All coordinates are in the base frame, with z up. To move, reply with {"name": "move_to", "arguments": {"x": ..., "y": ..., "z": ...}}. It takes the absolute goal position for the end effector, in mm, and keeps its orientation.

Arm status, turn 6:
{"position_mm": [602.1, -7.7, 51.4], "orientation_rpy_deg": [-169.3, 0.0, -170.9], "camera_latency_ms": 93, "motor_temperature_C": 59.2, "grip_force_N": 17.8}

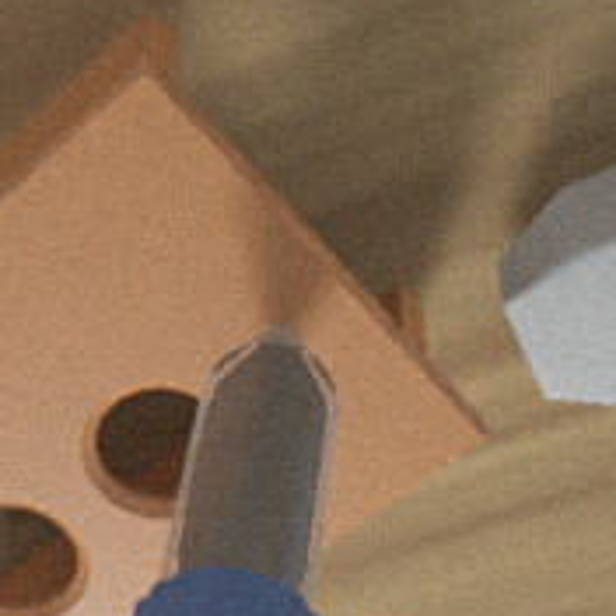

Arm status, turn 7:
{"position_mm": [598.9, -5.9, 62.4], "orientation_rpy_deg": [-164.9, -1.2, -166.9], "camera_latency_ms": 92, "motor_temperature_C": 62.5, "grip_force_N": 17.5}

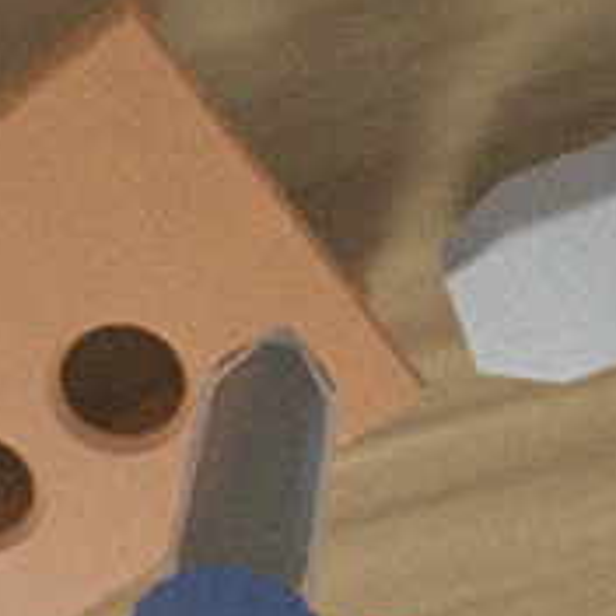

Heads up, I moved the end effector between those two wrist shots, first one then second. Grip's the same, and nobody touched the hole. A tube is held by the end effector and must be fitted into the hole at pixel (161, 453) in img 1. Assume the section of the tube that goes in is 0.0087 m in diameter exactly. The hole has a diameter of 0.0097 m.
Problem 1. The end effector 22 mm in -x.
{"name": "move_to", "arguments": {"x": 576.9, "y": -5.9, "z": 62.4}}

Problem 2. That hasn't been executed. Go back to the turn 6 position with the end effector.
{"name": "move_to", "arguments": {"x": 602.1, "y": -7.7, "z": 51.4}}
